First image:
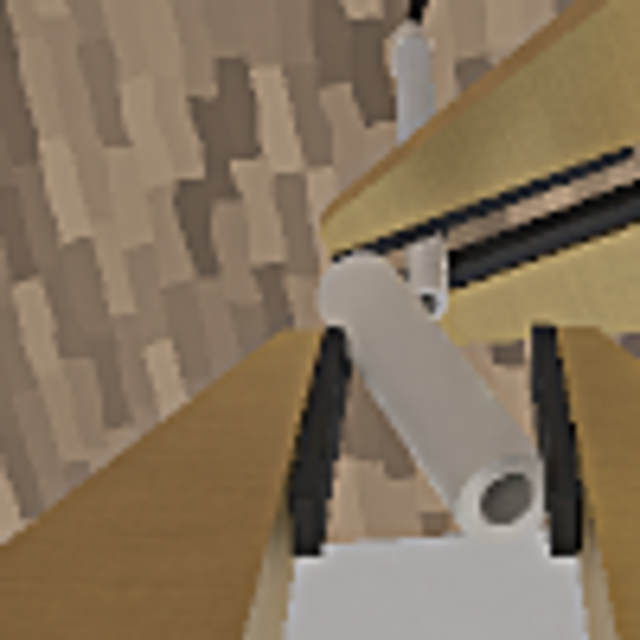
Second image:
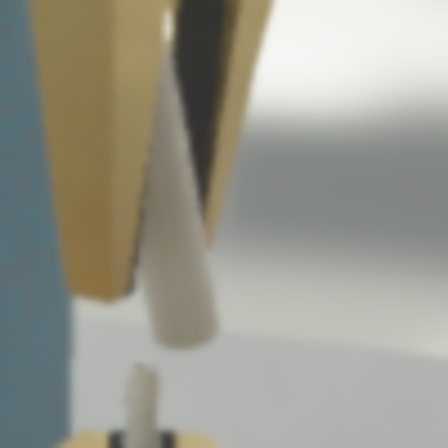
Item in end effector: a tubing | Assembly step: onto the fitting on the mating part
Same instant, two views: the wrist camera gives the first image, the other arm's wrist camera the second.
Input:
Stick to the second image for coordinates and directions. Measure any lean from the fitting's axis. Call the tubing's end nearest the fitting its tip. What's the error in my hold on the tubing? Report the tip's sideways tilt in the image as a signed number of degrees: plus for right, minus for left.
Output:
11°
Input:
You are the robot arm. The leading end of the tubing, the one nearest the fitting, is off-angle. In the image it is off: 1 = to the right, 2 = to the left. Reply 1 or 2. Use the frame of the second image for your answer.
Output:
1
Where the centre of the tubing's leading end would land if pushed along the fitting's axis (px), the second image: [185, 351]
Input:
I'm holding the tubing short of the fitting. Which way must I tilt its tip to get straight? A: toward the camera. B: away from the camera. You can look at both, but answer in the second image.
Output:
A
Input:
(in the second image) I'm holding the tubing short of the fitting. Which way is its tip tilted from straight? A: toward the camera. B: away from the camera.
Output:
B
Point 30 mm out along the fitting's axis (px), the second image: [146, 122]
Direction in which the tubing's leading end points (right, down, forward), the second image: [0.19, 0.74, 0.64]
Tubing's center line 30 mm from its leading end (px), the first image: [469, 446]
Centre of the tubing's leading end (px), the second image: [186, 331]
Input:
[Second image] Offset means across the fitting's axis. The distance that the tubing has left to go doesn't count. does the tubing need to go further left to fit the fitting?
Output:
yes
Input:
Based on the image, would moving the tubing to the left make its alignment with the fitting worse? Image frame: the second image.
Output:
No
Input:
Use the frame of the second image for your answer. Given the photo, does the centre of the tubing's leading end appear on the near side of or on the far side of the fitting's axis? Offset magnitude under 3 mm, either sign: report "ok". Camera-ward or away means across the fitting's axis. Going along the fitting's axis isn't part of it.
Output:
Far side
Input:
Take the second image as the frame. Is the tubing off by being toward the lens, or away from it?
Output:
Away from the lens, 6 mm.
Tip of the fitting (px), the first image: [428, 304]
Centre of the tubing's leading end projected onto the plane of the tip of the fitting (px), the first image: [357, 280]
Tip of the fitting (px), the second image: [142, 365]
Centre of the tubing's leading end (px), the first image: [357, 291]
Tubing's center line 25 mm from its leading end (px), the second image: [150, 155]
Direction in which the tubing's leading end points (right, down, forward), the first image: [-0.37, -0.50, 0.78]
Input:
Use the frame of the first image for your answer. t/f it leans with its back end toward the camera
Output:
false
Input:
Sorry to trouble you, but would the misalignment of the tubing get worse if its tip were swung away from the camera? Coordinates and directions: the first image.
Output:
No
